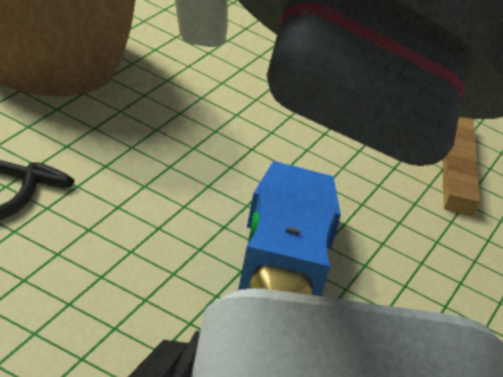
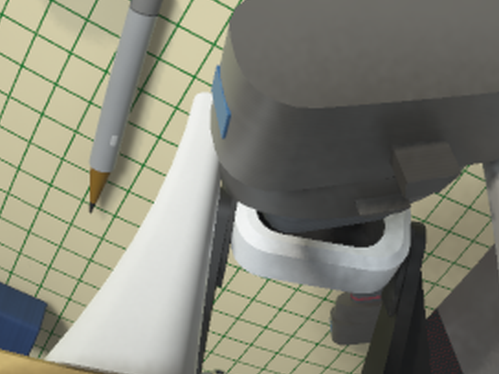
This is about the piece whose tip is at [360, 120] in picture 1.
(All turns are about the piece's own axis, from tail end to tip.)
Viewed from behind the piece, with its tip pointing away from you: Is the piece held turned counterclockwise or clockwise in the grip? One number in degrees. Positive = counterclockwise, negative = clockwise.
18
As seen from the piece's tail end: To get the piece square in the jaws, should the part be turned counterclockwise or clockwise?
Clockwise
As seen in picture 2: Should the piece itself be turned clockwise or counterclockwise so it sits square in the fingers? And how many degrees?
18° clockwise
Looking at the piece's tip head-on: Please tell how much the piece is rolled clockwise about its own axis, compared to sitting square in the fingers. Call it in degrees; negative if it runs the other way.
18
